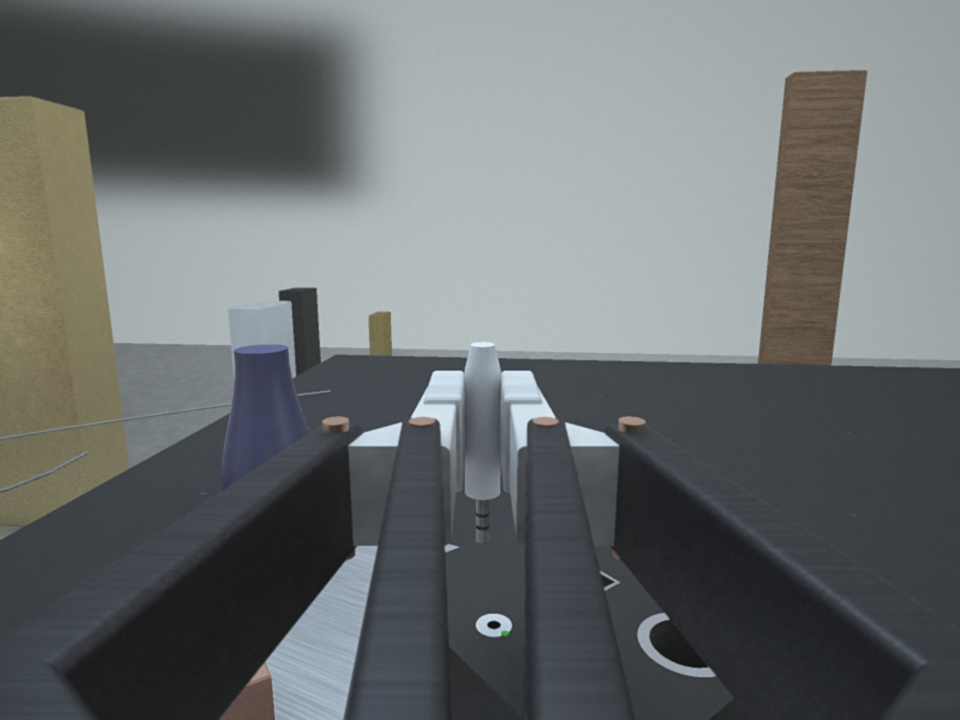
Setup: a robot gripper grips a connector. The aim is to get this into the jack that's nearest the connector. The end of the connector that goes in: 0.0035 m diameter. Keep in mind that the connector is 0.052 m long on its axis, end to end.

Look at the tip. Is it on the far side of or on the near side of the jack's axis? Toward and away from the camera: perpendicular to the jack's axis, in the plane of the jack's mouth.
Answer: far side

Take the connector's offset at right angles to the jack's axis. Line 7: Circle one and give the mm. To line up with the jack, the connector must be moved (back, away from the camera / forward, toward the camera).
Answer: Forward, toward the camera, 1 mm
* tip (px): (482, 541)
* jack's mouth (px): (493, 625)
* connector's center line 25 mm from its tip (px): (482, 451)
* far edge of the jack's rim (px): (493, 620)
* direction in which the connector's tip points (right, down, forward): [0.00, 0.98, 0.22]
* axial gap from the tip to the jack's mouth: 24 mm
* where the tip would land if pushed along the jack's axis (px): (482, 622)
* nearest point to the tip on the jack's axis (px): (494, 543)
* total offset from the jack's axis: 3 mm
